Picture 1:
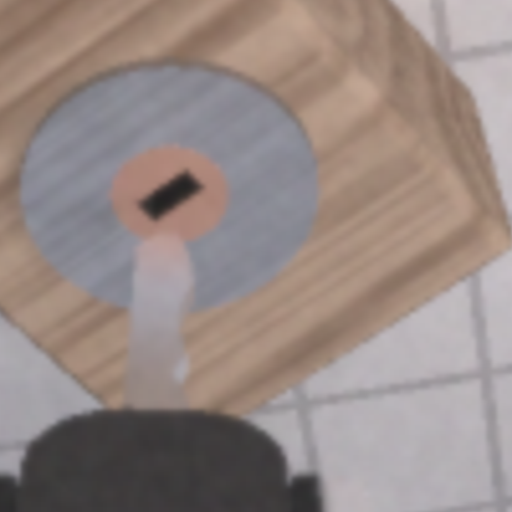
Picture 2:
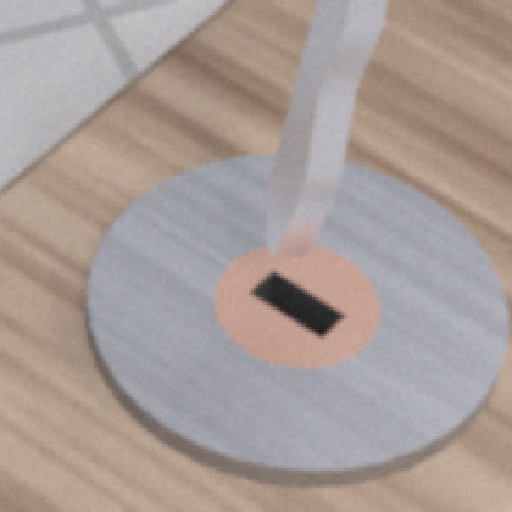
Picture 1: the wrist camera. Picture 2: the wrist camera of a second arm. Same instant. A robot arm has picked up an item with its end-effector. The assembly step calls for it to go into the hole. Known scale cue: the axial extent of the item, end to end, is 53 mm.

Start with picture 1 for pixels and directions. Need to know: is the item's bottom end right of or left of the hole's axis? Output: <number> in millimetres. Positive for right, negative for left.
0

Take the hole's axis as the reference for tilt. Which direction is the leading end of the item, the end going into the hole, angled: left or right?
right

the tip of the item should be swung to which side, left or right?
left

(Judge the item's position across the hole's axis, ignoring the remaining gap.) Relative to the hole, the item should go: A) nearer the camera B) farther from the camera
A

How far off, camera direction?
2 mm too far from the camera.

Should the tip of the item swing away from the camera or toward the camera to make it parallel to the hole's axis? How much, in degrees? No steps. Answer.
Toward, 5 degrees

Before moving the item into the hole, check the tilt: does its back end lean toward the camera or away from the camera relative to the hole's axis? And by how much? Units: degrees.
Toward, 5 degrees

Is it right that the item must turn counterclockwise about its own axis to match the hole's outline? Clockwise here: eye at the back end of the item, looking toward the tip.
Yes
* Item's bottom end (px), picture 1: (168, 243)
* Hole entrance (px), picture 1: (169, 195)
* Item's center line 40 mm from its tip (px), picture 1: (154, 489)
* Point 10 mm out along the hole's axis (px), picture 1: (170, 252)
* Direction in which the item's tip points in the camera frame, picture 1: [0.03, -0.37, 0.93]
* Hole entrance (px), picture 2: (297, 304)
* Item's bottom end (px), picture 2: (286, 247)
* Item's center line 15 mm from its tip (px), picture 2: (332, 83)
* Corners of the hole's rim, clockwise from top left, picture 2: (248, 293), (273, 270), (346, 316), (321, 339)
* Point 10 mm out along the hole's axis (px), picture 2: (316, 208)
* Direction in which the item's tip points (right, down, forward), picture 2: [-0.08, 0.57, 0.81]
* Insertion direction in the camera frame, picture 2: [0.00, 0.54, 0.84]
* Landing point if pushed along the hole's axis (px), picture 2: (274, 305)
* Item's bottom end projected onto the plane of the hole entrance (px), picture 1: (167, 208)

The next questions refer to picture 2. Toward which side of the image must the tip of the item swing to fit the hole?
Right

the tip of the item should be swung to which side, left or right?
right

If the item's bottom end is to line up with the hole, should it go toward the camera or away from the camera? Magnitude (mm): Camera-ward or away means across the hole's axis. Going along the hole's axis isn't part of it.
0 mm

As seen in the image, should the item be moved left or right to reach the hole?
Right

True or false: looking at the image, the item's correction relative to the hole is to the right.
True
